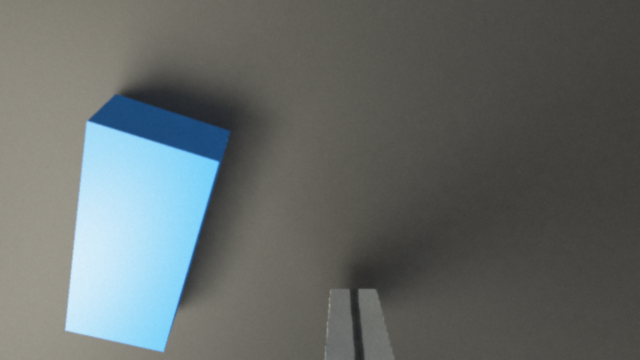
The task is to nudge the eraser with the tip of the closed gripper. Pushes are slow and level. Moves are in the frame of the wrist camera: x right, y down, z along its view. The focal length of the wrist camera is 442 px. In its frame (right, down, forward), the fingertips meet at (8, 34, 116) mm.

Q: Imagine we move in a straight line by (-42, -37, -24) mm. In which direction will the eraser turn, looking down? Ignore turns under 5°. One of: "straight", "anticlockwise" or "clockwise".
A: anticlockwise

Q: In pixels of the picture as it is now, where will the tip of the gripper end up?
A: (157, 166)

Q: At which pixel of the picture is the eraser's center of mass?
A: (142, 237)

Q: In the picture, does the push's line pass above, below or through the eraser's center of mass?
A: Above it

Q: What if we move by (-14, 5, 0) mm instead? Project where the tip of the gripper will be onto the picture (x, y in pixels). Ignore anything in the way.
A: (296, 328)

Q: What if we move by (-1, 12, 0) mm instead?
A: (346, 356)
